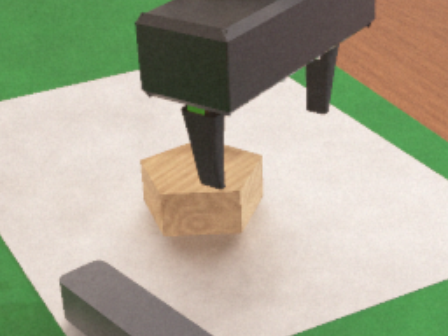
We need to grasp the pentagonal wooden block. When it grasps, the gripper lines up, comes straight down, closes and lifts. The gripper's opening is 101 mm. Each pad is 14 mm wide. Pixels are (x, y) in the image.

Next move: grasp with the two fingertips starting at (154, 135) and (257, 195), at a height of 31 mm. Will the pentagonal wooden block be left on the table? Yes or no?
Yes
